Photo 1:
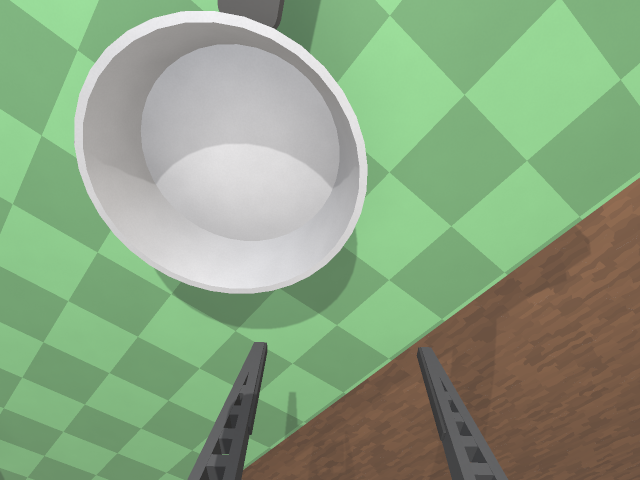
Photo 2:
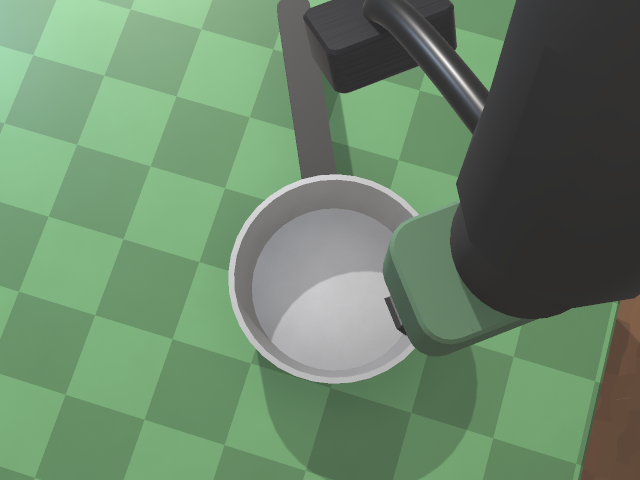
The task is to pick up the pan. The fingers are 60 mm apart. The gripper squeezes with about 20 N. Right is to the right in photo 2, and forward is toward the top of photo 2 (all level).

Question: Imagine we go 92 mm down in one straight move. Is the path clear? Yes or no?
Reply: No
